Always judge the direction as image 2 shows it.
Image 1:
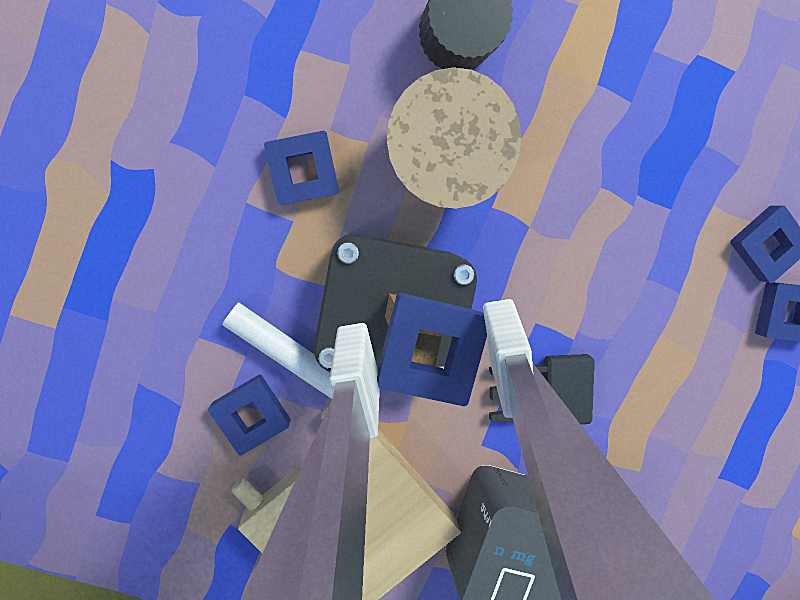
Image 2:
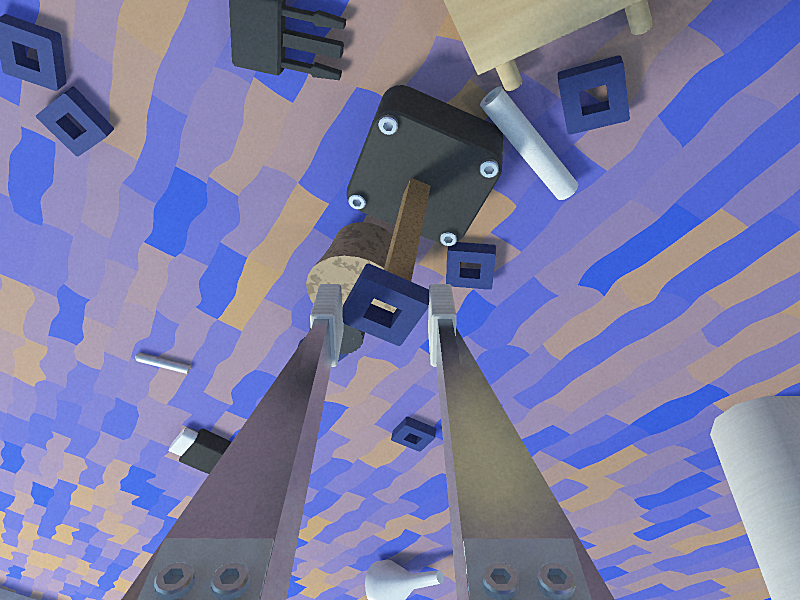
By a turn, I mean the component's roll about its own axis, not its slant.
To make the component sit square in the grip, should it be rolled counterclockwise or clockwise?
counterclockwise
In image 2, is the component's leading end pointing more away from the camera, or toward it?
away
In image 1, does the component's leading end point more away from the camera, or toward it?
away
